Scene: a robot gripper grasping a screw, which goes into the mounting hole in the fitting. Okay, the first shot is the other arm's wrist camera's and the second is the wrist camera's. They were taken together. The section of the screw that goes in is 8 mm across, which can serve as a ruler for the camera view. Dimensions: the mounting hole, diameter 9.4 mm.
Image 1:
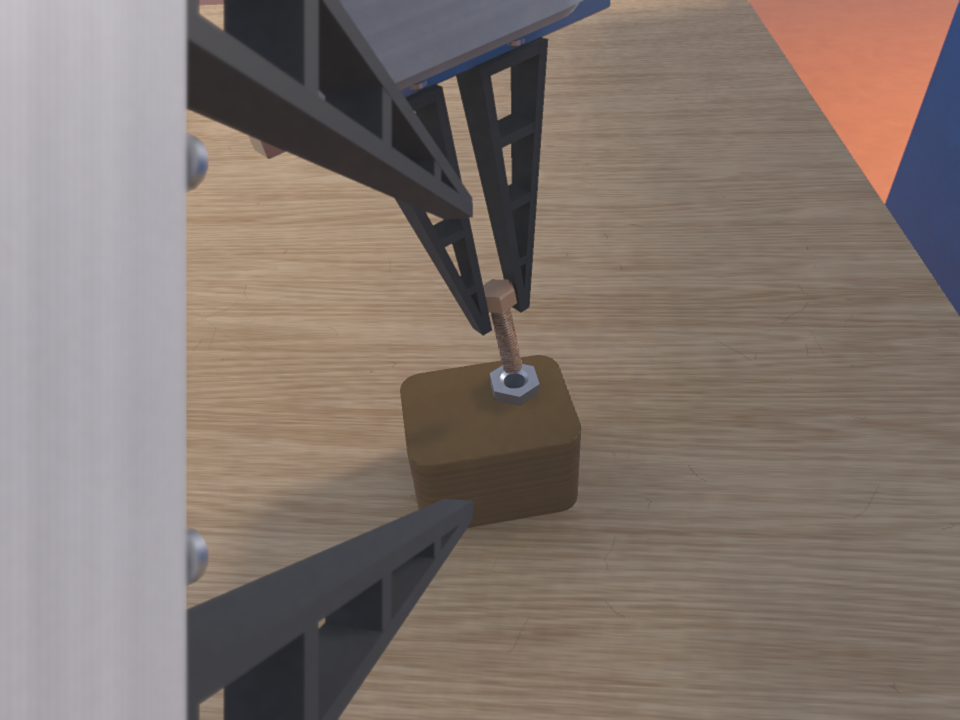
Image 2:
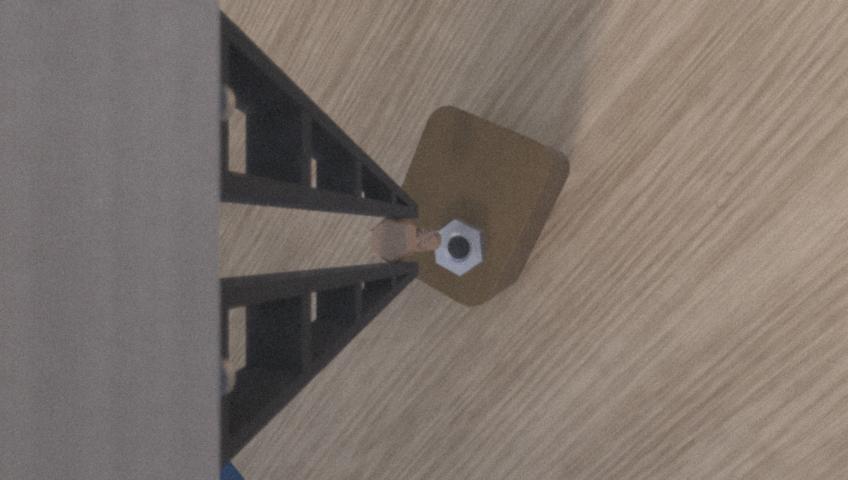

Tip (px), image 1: (512, 367)
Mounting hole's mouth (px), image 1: (514, 378)
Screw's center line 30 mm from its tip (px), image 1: (500, 308)
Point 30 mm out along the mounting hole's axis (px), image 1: (512, 323)
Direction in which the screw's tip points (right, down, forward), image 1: [0.19, 0.74, 0.64]
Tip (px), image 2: (432, 239)
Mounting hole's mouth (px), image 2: (457, 247)
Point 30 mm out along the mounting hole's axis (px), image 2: (424, 257)
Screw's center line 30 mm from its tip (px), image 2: (401, 239)
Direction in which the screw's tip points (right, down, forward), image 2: [0.34, 0.00, 0.94]
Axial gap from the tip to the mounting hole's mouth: 12.2 mm
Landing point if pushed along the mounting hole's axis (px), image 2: (445, 237)
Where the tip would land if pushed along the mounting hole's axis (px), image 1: (513, 389)
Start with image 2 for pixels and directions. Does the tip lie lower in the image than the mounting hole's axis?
No
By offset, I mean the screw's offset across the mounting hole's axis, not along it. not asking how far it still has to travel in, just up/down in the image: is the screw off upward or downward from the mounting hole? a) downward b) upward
b
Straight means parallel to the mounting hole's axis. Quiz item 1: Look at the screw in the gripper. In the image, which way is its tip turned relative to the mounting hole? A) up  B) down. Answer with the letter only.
B
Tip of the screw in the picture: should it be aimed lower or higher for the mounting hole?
higher
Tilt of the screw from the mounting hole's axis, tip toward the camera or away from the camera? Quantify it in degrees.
Away, 7°
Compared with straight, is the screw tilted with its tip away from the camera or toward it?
It's tilted with its tip away from the camera.
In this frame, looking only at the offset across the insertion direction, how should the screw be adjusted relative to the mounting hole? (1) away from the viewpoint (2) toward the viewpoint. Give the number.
2
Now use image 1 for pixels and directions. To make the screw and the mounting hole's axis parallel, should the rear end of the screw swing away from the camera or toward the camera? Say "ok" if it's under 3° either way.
ok
